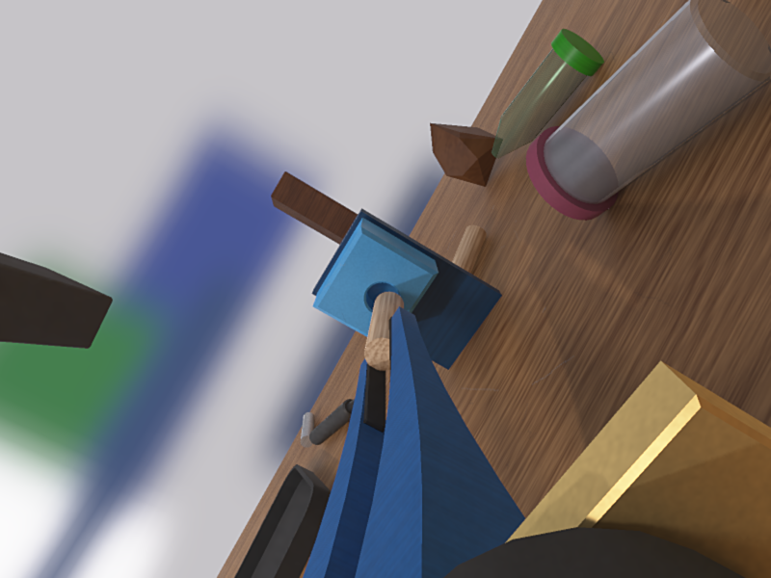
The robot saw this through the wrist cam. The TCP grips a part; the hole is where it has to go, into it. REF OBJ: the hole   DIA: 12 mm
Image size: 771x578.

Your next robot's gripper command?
Swing the part's back end 3° right, pivoting on its leading end. Move the part 2.5 mm left and 1.5 mm to the near side. Then push it straight in.
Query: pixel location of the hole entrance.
(382,298)
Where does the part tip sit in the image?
(389,305)
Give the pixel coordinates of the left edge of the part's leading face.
(374,305)
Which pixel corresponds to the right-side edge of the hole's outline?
(398,298)
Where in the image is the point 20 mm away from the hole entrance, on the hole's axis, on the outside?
(381,319)
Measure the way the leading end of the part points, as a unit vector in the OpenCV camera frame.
[0.06, -0.34, 0.94]
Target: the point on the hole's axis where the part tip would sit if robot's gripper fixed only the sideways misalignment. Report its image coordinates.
(382,301)
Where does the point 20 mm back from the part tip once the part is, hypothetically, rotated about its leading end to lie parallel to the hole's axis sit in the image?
(389,327)
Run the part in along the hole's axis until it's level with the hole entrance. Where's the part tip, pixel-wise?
(389,302)
